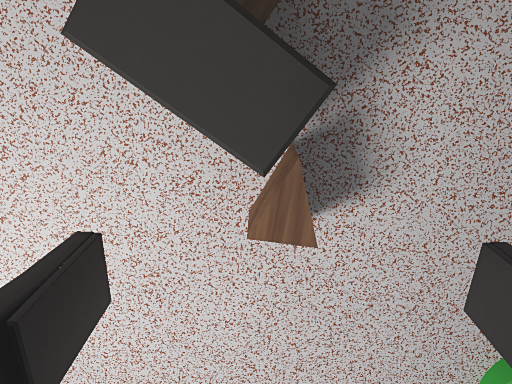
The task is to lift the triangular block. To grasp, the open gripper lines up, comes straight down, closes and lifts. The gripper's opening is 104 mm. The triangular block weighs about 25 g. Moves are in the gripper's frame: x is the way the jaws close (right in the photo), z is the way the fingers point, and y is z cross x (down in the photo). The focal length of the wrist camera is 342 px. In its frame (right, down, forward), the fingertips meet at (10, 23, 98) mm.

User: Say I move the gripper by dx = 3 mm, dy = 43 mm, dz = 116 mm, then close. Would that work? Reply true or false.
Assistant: true
